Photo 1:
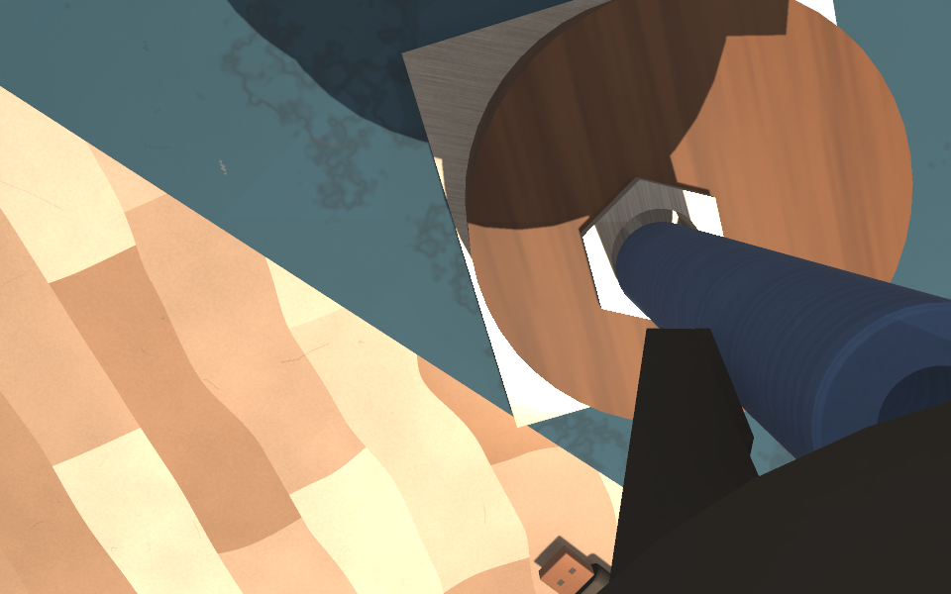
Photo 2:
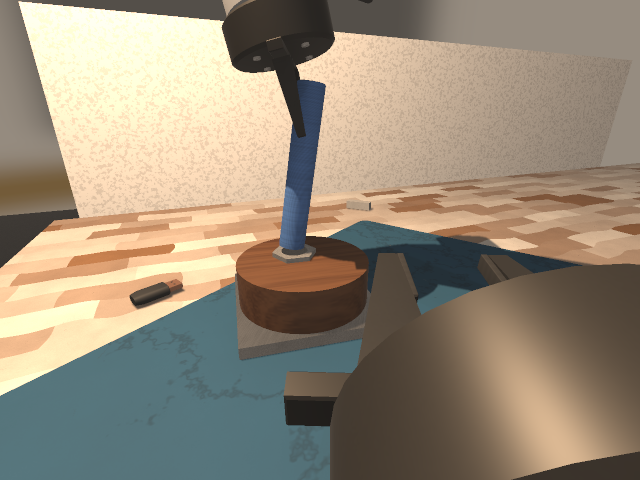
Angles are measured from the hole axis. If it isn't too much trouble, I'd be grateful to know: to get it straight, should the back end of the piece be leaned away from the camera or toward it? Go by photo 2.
Toward
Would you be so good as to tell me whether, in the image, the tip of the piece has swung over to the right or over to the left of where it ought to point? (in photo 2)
It has swung 8° over to the left.
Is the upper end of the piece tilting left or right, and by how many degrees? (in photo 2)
Right, 8 degrees
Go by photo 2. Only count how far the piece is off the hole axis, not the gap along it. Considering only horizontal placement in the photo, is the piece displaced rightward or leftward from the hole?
It's displaced leftward.
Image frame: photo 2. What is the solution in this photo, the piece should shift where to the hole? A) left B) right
B
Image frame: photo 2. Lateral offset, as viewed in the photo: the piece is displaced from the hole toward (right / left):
Left
